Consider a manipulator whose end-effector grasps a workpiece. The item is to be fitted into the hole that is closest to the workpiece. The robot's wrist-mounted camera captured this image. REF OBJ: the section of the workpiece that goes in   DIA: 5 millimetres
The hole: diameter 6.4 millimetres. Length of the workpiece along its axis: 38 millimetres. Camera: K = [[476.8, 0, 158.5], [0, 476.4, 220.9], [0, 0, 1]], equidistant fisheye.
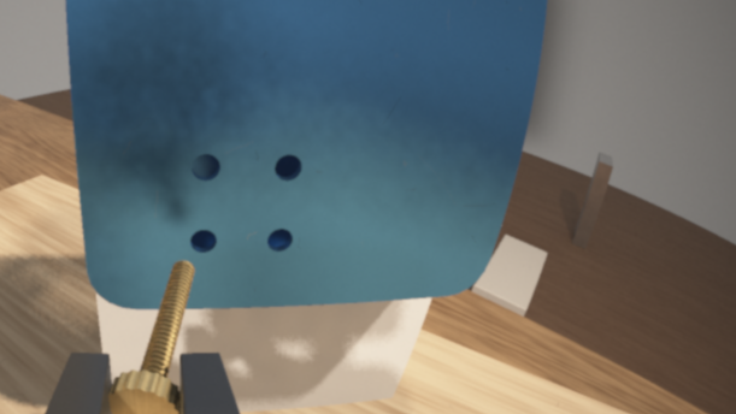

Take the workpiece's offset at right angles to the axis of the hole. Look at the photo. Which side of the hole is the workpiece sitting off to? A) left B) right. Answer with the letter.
A
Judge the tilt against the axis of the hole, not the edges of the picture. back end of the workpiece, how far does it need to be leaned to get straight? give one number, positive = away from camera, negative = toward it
-3°
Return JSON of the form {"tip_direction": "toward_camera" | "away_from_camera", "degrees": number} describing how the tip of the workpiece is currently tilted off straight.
{"tip_direction": "toward_camera", "degrees": 3}
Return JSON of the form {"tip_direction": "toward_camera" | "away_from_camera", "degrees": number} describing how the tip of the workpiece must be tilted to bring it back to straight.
{"tip_direction": "away_from_camera", "degrees": 3}
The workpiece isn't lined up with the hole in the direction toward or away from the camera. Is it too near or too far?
Too near
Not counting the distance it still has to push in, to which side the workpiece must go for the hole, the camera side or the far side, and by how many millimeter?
To the far side, 1 mm.
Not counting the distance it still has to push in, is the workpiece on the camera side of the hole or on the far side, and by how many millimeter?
On the camera side, 1 mm.
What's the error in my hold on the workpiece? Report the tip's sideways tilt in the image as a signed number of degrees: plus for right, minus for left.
13°
